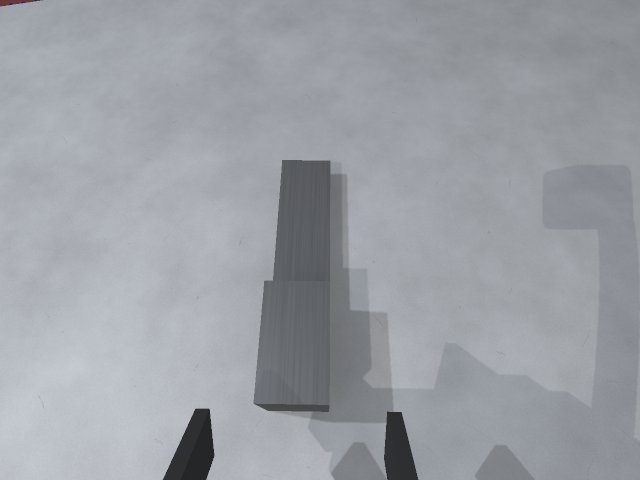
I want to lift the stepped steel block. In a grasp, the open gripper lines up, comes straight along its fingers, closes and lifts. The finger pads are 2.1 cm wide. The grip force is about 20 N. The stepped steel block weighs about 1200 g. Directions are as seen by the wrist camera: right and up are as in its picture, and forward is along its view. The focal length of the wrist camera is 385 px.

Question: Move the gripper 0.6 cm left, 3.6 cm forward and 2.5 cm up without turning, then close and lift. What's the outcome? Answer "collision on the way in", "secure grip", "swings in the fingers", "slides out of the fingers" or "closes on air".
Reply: closes on air

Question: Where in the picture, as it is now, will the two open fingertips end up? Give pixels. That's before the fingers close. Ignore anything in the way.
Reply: (222, 338) and (359, 339)

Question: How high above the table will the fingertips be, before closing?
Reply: 5.4 cm

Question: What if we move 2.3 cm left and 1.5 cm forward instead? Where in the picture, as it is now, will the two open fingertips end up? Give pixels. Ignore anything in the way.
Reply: (165, 412) and (320, 415)
